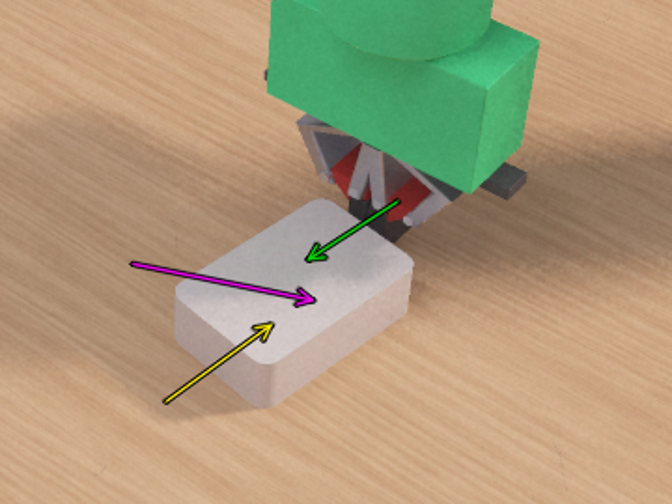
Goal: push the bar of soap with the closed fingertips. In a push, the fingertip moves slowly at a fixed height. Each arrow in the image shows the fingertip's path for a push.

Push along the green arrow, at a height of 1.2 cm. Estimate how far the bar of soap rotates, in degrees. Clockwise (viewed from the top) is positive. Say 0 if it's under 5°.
-13

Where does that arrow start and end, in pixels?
From [397, 201] to [308, 259]
